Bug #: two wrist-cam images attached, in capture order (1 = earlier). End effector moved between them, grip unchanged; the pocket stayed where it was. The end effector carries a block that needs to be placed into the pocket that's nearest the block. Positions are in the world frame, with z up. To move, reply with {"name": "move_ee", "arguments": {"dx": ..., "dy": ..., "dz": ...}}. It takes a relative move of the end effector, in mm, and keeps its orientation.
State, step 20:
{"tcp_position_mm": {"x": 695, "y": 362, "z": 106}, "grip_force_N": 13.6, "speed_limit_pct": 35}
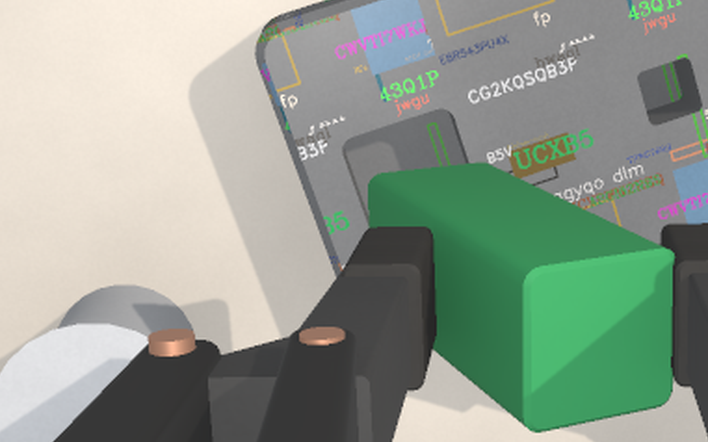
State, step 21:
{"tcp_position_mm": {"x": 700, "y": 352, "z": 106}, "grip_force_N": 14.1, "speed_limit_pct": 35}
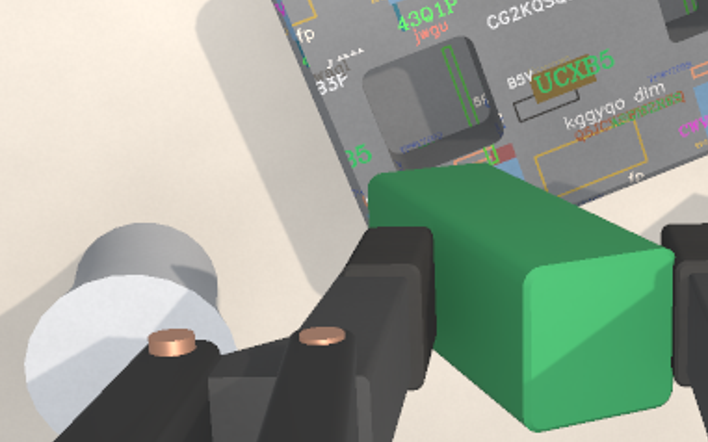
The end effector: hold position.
{"name": "move_ee", "arguments": {"dx": 0, "dy": 0, "dz": 0}}
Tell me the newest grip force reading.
14.1 N
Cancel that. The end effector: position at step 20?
{"x": 695, "y": 362, "z": 106}
